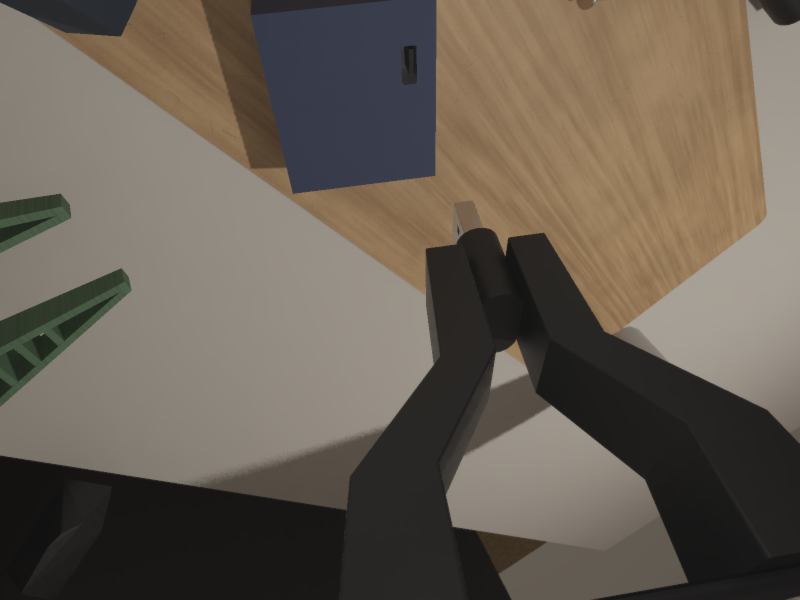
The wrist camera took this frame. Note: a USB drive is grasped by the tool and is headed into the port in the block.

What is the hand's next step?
It's lined up and straight, so slide it straight in.
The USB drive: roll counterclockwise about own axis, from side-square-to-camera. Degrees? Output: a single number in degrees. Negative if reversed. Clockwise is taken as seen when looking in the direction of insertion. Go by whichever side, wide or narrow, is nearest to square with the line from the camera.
-17
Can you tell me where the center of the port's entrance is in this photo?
[409, 65]
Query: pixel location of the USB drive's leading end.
[462, 221]
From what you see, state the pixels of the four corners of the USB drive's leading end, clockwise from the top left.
[453, 202], [473, 199], [470, 240], [451, 242]
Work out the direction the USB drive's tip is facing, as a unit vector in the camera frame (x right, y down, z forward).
[-0.14, -0.74, 0.65]
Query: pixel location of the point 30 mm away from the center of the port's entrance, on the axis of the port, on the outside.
[425, 114]
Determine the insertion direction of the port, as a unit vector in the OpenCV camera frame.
[-0.14, -0.74, 0.65]
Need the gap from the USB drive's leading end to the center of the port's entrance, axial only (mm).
77.0
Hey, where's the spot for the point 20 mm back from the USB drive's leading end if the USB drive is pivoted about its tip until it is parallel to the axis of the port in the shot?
[484, 285]
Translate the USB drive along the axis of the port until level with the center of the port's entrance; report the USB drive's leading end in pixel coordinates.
[409, 65]
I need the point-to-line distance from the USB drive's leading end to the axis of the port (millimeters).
0.0
